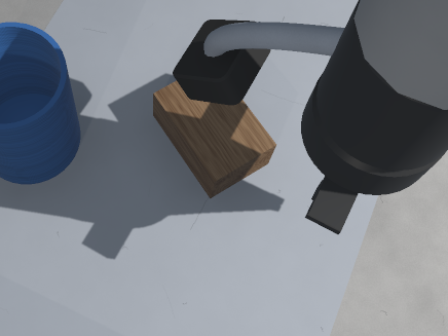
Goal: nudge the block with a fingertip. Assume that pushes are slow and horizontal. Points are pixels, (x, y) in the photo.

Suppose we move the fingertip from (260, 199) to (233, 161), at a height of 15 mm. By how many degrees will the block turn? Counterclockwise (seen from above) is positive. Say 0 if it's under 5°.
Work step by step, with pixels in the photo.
In the photo, it goes mostly up.
The center of mass is at (211, 129).
The push's line passes through the center of mass.
Pushing up, through the center of mass, slides it with almost no turn.
Answer: 0
